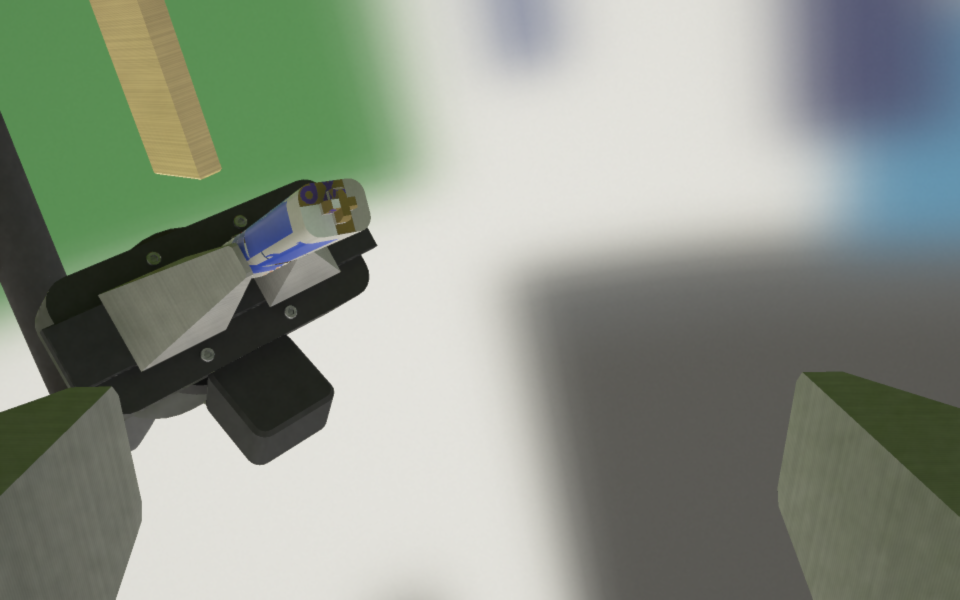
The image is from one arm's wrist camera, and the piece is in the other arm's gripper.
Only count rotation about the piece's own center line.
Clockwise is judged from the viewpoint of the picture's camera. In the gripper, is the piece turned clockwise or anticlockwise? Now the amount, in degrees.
Clockwise, 13°

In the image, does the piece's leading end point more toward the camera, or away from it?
Toward

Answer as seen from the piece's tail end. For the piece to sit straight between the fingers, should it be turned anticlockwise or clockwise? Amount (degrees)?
Clockwise, 13°

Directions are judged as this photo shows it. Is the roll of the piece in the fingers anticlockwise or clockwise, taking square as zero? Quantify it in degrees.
Clockwise, 13°
